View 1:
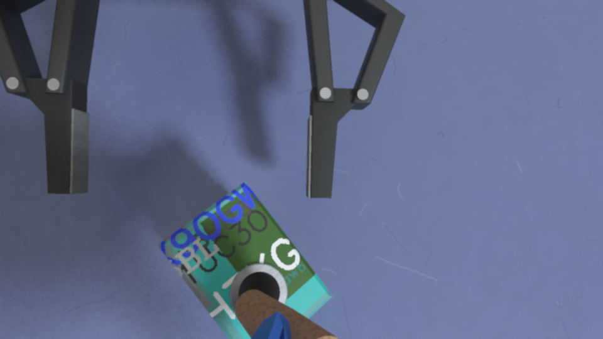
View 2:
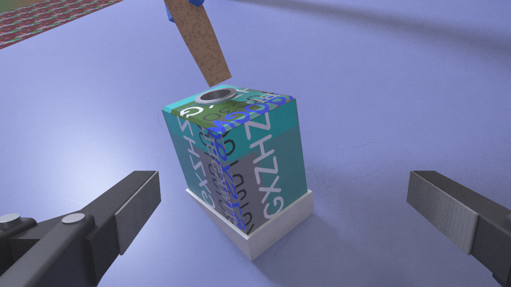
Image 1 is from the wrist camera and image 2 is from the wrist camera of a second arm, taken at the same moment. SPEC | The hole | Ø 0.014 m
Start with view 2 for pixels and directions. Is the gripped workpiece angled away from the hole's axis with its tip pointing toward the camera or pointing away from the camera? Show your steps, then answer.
If it were straight, the gripped workpiece would be seen about 77° from end-on
It's seen about 89° from end-on
Its rear end leans 89 - 77 = 12° away from the camera, so its tip points toward the camera
Answer: Toward

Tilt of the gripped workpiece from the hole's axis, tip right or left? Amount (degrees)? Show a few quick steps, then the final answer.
Tip at (220, 82)
30 mm back along its center line: (190, 17)
If it were straight, that would be at (203, 11)
The difference has a component of 14.7 px left
At about 2.4 px/mm, that's 14.7 / 2.4 = 6.1 mm
Its rear end leans asin(6.1 / 30) = 12° that way, so its tip points right
Answer: Right, 12°

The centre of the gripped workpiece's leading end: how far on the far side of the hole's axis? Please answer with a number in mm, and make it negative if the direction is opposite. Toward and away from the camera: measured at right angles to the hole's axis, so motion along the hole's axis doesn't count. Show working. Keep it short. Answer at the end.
Tip at (220, 82), hole at (215, 94)
Gap along the axis ≈ 4.1 mm
Pushed straight in, it lands at (222, 90)
Its miss has a component of 1.9 px away from the camera
Scale that way ≈ 0.58 px/mm
Offset = 1.9 / 0.58 = 3.3 mm
Answer: 3.3

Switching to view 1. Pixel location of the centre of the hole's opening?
(259, 293)

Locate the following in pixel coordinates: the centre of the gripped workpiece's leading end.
(251, 306)

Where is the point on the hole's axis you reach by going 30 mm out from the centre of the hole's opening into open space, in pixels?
(275, 304)

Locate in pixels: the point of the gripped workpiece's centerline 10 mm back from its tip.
(262, 317)

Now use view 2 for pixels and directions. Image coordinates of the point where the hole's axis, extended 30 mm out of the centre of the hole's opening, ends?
(197, 23)

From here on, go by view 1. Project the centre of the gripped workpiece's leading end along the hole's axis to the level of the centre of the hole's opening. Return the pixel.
(250, 305)
